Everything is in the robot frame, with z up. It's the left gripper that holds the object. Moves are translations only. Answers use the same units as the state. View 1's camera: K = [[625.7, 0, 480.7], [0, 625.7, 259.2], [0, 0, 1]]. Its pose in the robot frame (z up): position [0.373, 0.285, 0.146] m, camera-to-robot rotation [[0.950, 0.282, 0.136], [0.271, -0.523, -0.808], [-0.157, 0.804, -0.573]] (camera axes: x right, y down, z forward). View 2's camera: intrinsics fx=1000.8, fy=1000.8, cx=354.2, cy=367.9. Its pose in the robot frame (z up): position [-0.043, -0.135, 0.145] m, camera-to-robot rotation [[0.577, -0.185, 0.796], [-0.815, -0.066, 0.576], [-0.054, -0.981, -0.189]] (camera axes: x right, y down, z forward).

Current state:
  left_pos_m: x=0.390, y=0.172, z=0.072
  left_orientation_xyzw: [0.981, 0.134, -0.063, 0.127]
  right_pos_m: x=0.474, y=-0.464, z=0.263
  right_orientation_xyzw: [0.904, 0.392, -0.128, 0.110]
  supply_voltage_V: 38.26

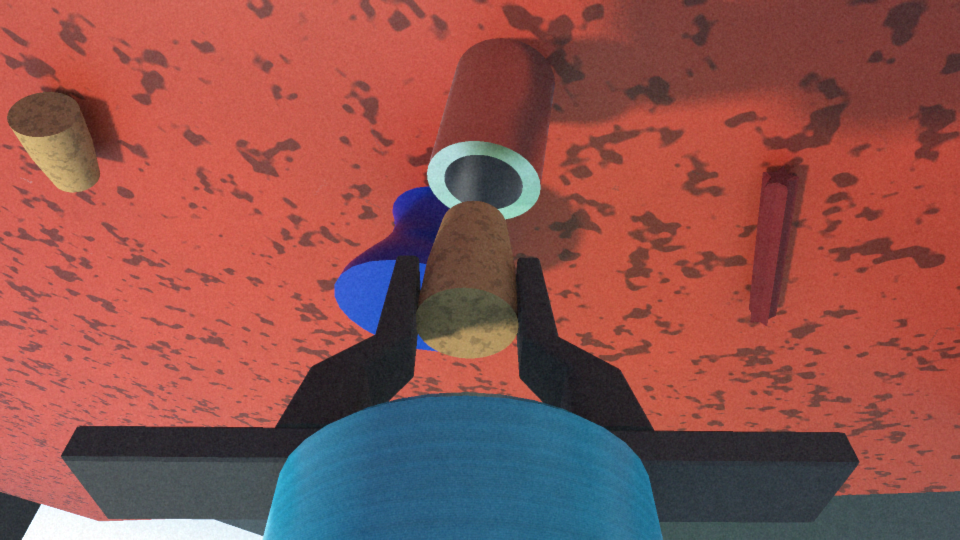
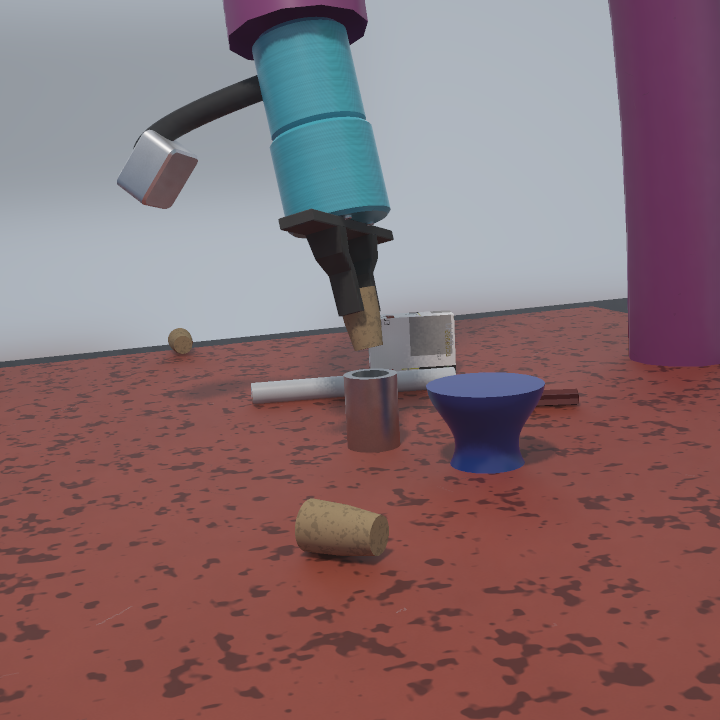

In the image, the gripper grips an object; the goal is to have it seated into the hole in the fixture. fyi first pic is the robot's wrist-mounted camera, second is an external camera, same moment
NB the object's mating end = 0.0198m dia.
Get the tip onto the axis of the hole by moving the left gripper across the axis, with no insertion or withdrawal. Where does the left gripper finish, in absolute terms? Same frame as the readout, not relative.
x=0.390, y=0.172, z=0.072

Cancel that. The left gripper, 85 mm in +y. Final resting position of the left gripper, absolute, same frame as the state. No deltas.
x=0.390, y=0.257, z=0.072
